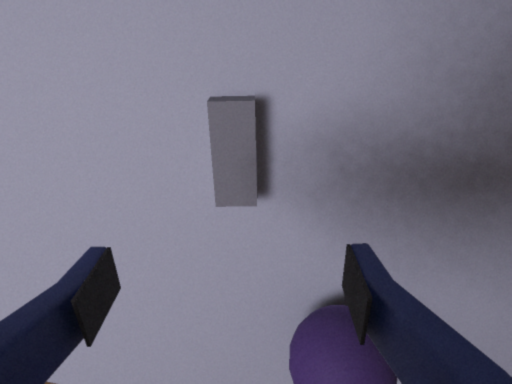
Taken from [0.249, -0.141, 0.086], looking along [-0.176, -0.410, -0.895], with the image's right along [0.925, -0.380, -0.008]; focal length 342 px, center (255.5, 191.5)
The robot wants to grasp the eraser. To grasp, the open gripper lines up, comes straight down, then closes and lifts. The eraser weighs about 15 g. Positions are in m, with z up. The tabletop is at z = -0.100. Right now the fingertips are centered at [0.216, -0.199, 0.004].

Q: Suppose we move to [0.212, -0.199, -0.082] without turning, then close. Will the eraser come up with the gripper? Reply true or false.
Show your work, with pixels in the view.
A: Open fingertips: [169, 165] and [300, 163]
Their height above the table: 0.018 m
Way in: clear.
Between the pads: nothing. They close 0.005 m short of it.
Answer: false

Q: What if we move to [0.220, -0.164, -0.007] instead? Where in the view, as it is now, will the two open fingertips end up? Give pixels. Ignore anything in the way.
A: [76, 147] and [316, 143]

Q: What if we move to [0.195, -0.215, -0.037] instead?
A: [130, 248] and [286, 246]
